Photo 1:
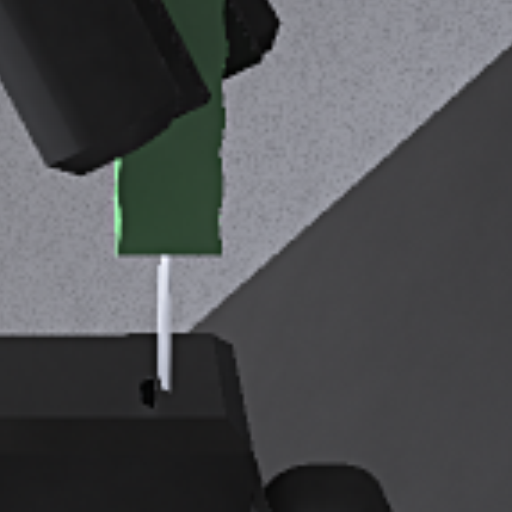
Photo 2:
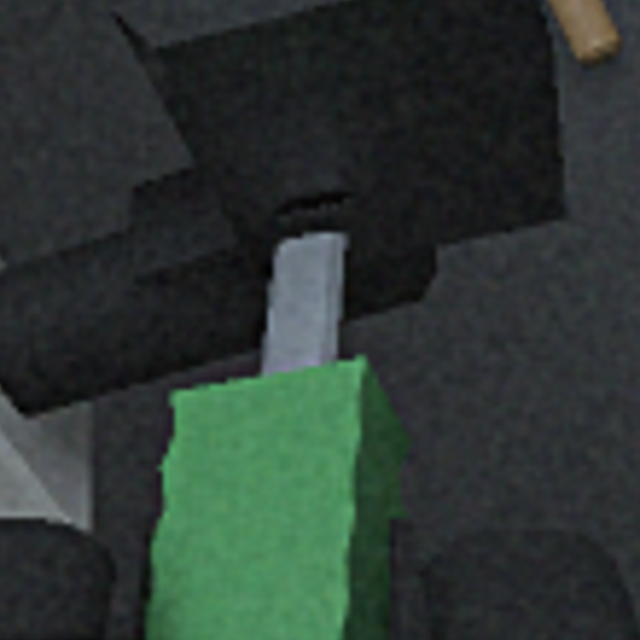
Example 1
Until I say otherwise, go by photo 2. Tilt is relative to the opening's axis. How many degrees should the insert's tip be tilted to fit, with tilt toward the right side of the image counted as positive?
-3°

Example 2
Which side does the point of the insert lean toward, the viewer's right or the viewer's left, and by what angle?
The viewer's right, 3°

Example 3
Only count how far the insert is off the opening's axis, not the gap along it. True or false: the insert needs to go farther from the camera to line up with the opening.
False
